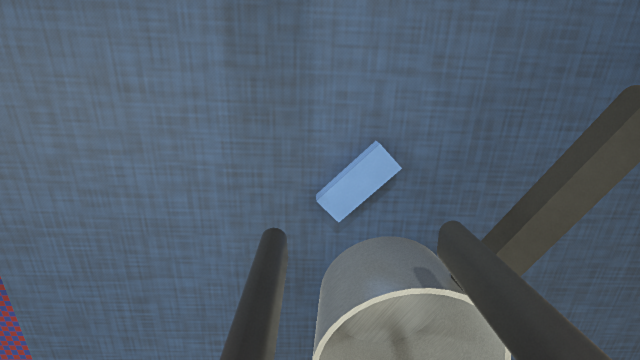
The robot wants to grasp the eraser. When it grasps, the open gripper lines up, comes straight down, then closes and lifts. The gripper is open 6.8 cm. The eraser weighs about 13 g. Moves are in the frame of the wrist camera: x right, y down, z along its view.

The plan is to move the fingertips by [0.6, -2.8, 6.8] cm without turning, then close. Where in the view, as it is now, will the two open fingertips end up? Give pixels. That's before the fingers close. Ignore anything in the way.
[307, 183] and [404, 179]

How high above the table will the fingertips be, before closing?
0.7 cm

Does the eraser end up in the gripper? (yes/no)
yes
